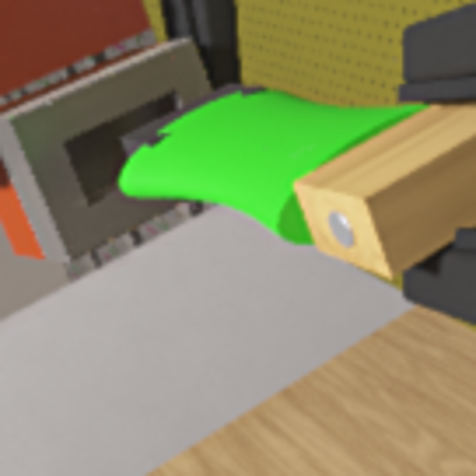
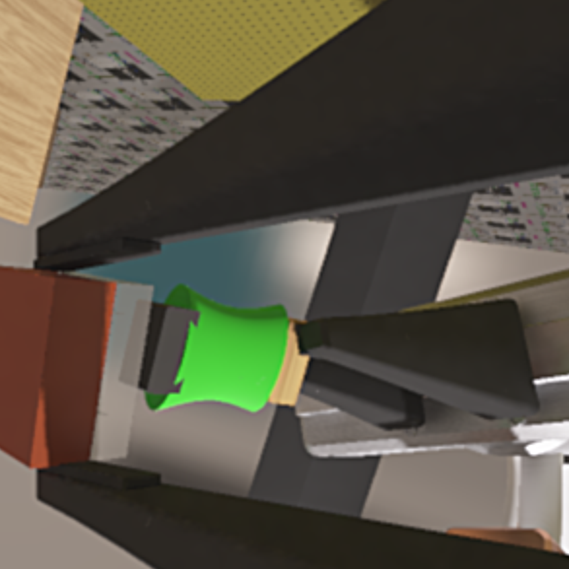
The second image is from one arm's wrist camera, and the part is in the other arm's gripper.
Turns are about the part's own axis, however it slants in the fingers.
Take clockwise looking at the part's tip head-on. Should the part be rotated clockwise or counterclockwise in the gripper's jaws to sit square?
Counterclockwise
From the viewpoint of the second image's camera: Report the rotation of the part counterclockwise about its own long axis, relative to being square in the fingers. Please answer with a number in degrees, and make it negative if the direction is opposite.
-26
